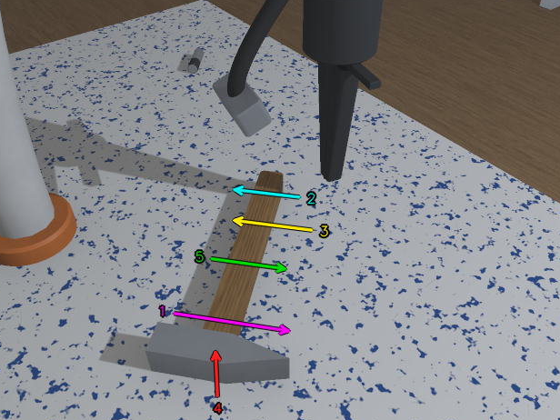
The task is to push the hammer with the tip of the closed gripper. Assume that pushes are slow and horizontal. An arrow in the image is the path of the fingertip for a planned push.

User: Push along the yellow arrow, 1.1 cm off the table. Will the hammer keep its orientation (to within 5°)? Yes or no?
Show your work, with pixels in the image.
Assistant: The push goes from (311, 230) to (234, 220).
In the image, it goes mostly left.
The center of mass is at (213, 340).
The push's line passes above the center of mass.
Pushing left, above the center of mass, turns it counterclockwise.
Answer: No
